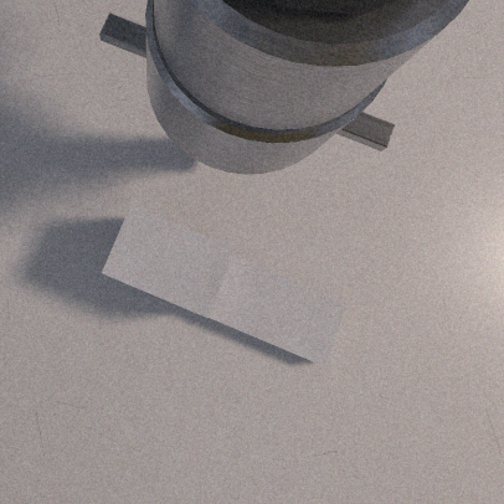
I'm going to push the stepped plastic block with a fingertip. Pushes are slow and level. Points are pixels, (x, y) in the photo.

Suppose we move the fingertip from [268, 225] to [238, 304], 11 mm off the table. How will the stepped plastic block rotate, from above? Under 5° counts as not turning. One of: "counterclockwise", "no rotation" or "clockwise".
clockwise
